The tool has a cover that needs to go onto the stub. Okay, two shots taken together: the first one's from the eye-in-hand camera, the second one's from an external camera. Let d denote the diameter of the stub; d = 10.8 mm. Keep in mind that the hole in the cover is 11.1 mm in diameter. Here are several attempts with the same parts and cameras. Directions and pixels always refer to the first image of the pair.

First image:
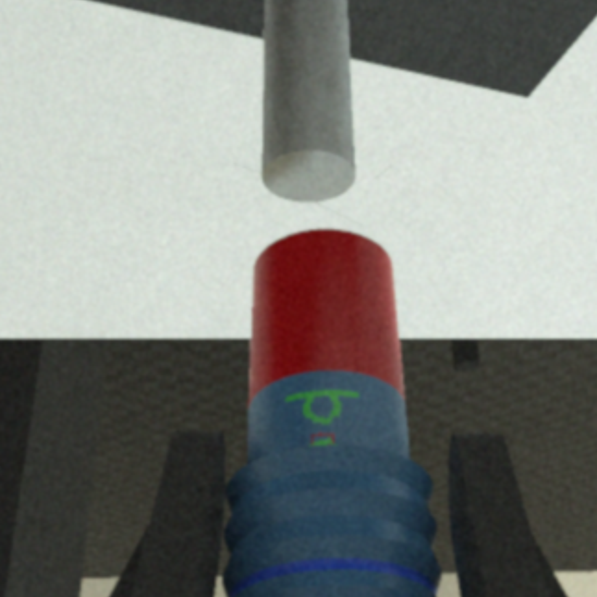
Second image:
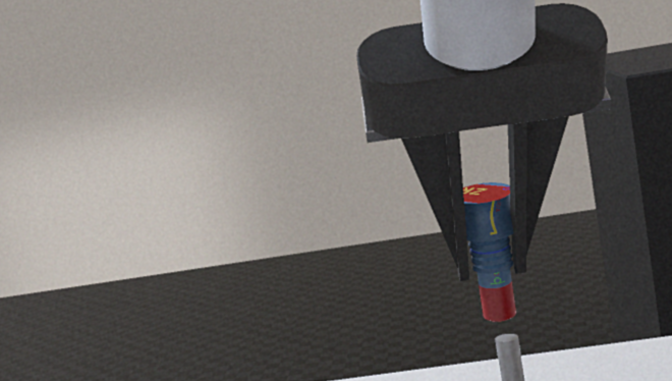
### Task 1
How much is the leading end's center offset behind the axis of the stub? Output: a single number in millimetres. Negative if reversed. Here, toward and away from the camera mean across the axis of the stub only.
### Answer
1.0
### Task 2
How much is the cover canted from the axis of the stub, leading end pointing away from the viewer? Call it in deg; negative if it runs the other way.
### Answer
8
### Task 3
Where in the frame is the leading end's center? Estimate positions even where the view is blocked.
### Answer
(323, 270)
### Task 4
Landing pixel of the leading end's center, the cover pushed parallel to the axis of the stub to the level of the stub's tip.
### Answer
(320, 182)
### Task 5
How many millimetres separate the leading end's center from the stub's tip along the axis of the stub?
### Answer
11.4 mm

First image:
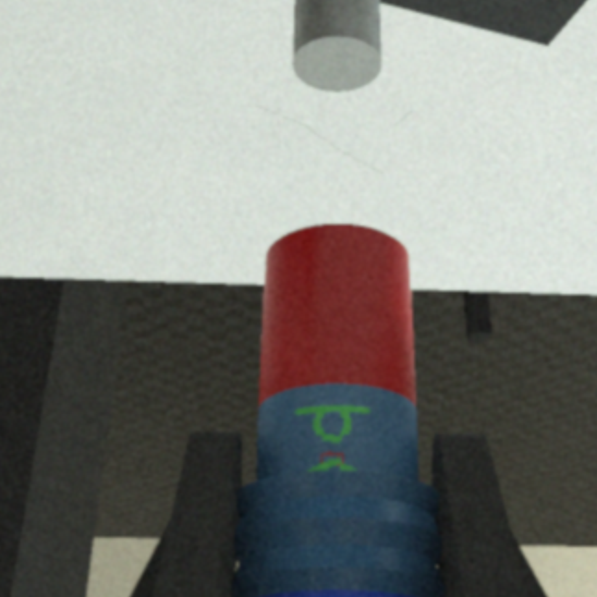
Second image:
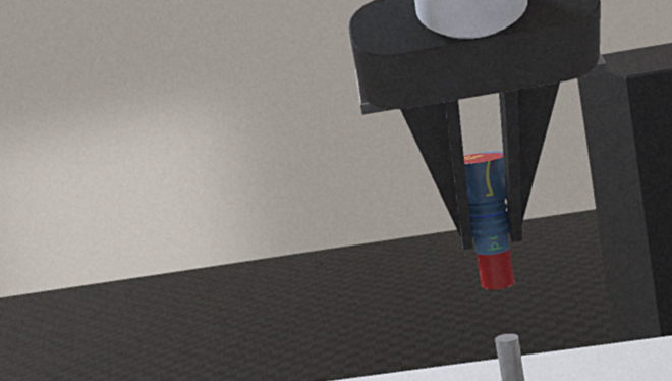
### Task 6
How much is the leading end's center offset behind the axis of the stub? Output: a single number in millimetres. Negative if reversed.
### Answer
0.0
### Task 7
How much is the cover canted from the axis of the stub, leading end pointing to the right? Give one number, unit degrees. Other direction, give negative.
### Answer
0
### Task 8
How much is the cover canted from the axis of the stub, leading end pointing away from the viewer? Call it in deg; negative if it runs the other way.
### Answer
0
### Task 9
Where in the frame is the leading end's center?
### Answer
(337, 257)
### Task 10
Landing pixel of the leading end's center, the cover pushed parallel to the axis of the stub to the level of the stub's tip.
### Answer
(337, 65)
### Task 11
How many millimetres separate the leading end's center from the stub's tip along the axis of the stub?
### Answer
25.8 mm

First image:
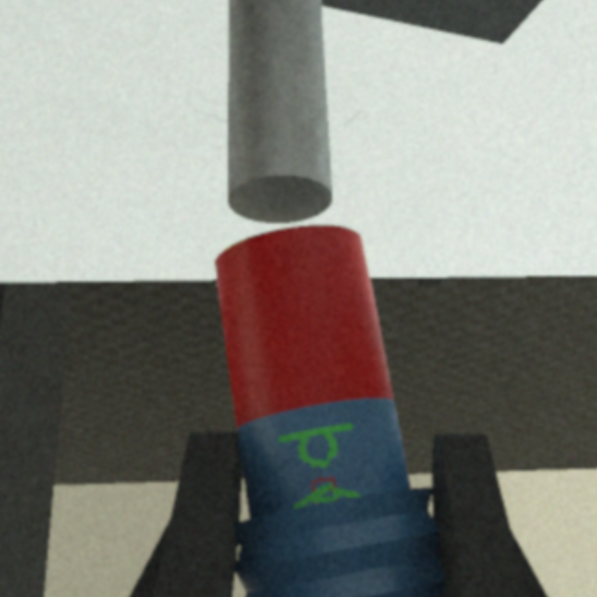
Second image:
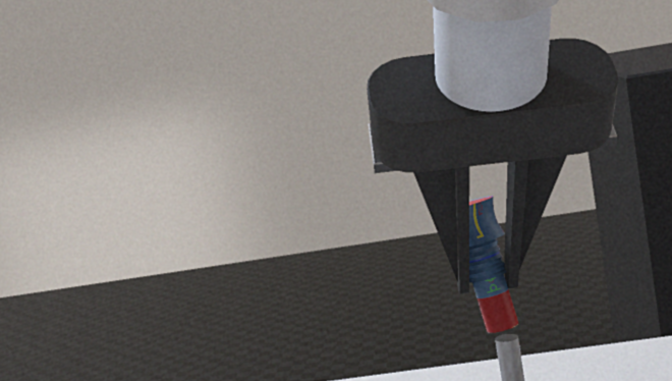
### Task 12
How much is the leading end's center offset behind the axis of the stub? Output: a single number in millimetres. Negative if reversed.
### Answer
2.4
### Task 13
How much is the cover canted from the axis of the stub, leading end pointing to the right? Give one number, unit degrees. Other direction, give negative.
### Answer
-7
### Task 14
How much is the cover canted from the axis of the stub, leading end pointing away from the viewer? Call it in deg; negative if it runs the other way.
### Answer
-8
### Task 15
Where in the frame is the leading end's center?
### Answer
(288, 249)
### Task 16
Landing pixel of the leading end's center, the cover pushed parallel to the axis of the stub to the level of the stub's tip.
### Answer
(287, 210)
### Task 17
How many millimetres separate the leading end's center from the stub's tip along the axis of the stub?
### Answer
4.4 mm

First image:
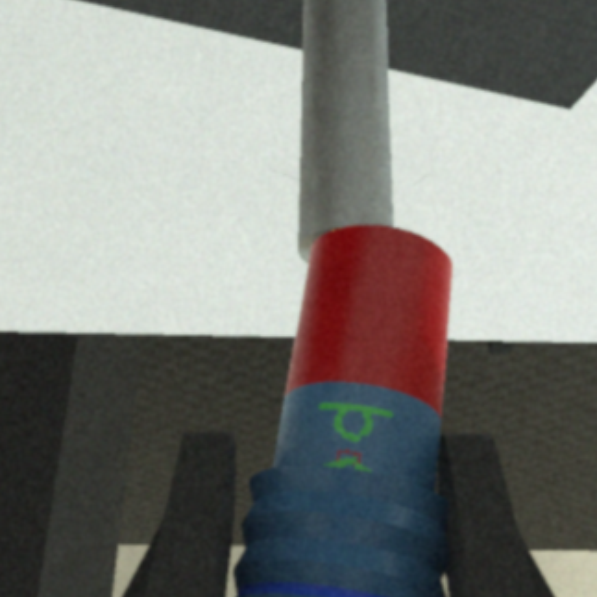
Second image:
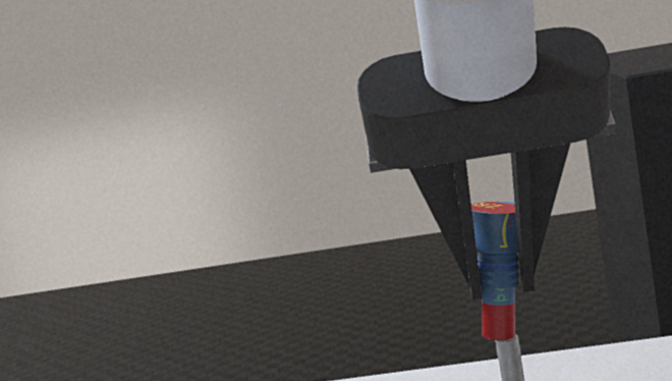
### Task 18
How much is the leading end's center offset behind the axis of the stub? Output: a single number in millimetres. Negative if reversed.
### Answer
-3.8
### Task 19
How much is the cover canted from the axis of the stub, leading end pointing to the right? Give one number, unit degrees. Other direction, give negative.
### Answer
8
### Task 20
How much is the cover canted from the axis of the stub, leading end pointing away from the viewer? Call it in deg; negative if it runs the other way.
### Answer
1
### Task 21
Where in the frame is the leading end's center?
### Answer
(381, 259)
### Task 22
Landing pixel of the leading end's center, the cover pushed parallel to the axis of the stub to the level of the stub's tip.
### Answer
(380, 233)
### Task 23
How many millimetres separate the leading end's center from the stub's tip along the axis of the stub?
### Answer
3.1 mm

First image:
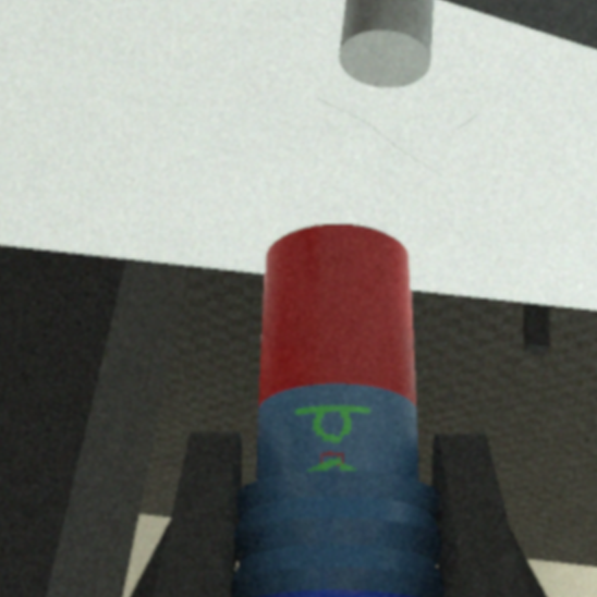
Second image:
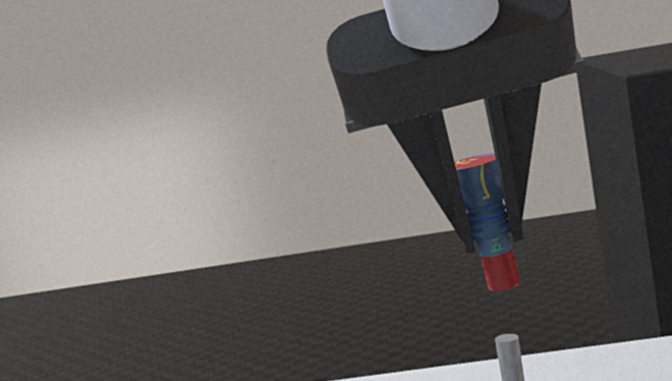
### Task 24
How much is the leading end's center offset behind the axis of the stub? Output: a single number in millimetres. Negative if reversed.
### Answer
3.4
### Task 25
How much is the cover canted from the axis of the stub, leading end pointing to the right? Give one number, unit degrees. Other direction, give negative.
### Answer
-5
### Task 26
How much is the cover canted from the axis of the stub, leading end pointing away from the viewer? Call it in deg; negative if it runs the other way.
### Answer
0
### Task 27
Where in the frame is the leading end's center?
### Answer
(337, 257)
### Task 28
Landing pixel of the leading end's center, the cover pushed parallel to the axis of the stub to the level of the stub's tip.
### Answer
(356, 75)
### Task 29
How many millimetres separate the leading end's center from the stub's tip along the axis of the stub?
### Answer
24.3 mm
